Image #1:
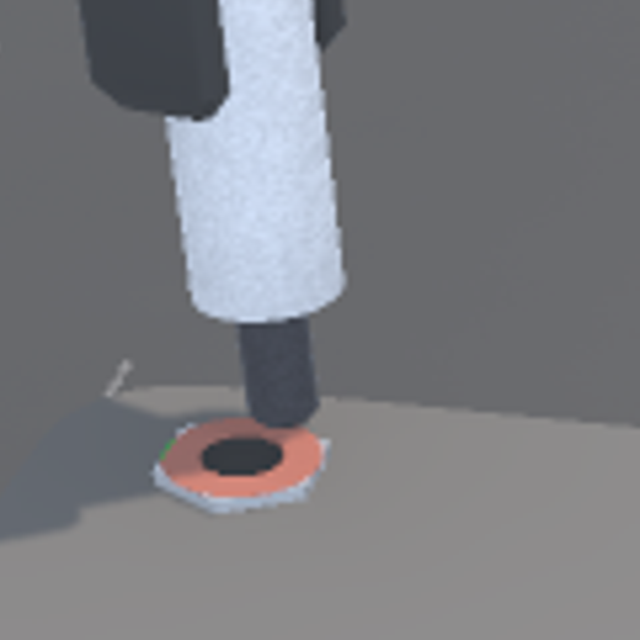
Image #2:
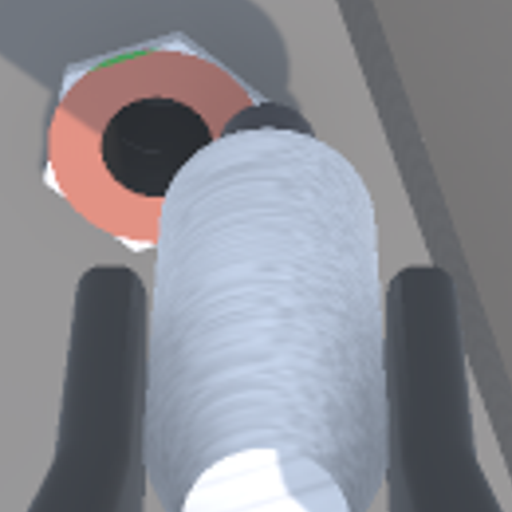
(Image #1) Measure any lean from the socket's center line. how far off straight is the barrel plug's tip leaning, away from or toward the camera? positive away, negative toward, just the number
-2°
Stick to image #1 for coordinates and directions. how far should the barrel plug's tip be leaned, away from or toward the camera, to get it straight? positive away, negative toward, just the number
+2°
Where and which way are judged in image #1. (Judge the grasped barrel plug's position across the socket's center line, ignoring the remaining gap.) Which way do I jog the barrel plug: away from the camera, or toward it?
toward
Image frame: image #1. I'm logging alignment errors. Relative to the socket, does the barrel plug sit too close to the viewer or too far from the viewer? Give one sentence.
It sits too far from the viewer.
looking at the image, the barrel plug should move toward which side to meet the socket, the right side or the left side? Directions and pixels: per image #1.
the left side
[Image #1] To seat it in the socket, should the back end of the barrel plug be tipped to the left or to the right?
right
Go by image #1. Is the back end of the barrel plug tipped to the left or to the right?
left
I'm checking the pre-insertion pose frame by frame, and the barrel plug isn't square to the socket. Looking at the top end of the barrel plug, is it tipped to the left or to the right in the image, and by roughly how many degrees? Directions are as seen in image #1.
To the left, about 3°
